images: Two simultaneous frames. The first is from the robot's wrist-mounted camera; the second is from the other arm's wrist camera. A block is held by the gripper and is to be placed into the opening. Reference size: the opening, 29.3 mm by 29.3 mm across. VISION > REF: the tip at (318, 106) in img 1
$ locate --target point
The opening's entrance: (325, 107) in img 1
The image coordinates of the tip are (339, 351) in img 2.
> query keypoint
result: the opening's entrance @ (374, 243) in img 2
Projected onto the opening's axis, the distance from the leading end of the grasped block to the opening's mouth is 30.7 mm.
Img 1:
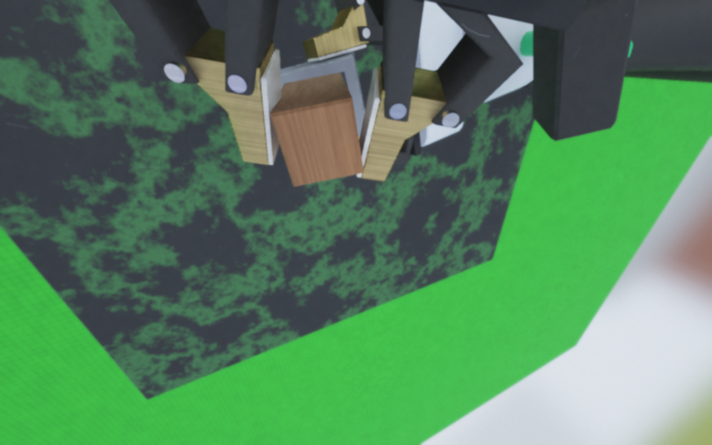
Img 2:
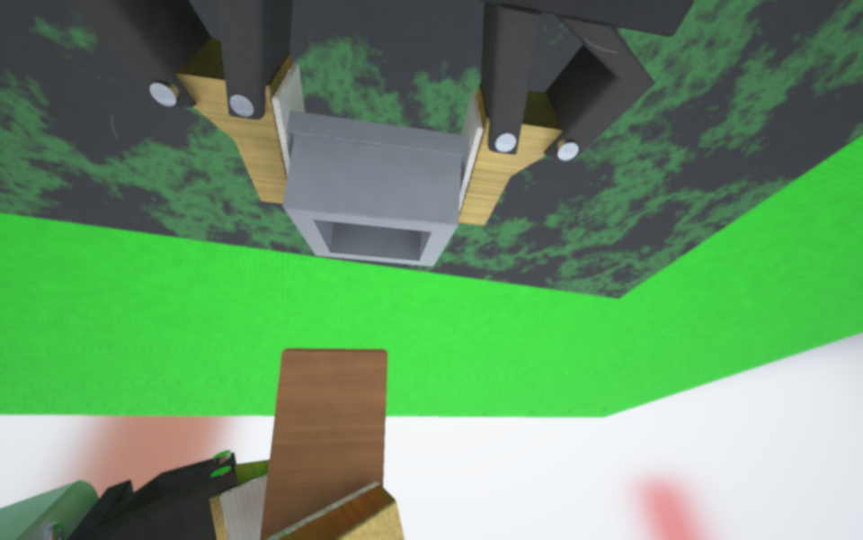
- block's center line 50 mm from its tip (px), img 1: (320, 146)
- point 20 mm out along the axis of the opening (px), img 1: (323, 115)
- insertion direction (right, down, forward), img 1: [-0.05, -0.54, 0.84]
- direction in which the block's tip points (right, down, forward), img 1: [-0.12, -0.57, 0.81]
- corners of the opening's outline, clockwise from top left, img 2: (312, 219), (431, 231), (419, 261), (330, 252)
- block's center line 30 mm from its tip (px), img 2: (330, 478)
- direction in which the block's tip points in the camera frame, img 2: [0.00, -0.96, 0.28]
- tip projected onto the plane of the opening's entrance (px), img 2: (352, 241)
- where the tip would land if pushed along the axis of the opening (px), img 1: (321, 95)

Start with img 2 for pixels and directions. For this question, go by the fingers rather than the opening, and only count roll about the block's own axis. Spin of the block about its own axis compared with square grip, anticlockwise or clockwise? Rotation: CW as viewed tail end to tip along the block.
anticlockwise

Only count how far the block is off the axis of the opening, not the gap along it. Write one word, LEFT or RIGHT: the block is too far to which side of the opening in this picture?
LEFT

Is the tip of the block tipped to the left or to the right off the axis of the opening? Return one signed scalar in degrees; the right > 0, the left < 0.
-3

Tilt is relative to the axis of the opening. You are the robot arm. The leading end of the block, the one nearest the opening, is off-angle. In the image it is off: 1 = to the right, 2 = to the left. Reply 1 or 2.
2

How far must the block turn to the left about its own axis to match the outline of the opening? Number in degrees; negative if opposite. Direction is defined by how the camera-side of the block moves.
3

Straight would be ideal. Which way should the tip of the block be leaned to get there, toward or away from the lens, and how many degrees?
Toward the lens, 3°

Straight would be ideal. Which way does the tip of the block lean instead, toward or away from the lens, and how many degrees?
Away from the lens, 3°

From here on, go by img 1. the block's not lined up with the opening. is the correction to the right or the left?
to the right

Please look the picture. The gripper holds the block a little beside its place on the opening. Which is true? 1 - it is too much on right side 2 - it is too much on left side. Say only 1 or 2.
2
